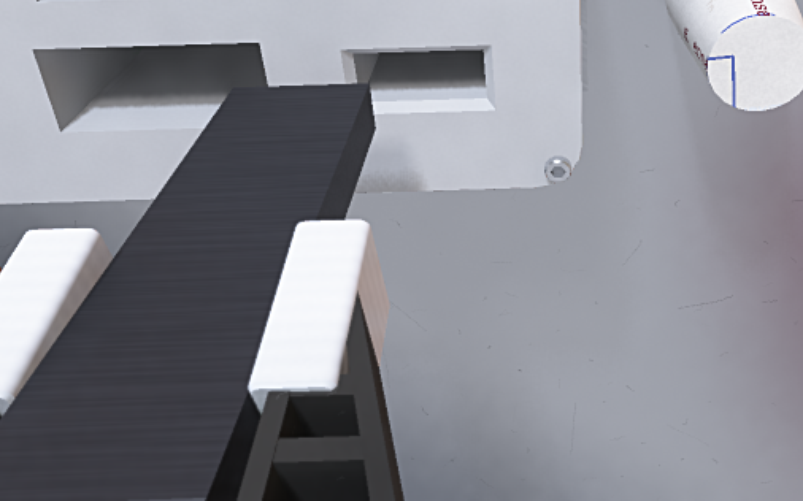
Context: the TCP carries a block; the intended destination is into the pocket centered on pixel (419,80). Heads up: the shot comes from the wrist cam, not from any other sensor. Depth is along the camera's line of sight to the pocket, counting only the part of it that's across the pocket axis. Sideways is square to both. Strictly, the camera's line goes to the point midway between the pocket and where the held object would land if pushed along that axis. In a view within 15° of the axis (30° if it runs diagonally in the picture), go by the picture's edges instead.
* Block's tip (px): [305, 107]
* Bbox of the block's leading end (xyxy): [233, 82, 376, 132]
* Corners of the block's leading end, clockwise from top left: [233, 86], [369, 82], [376, 127], [243, 132]
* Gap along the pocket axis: 15.8 mm
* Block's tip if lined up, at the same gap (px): [408, 121]
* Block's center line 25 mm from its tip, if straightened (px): [263, 189]
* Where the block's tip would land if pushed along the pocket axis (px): [326, 67]
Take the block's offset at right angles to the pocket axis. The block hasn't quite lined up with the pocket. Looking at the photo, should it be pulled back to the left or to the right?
It should be pulled back to the right.
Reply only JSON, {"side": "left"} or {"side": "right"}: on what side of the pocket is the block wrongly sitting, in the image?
{"side": "left"}
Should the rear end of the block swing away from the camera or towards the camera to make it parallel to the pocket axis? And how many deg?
0.6 degrees away
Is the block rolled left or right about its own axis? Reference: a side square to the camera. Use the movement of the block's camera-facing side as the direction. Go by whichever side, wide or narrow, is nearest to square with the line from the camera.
Left
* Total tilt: 0.6 degrees
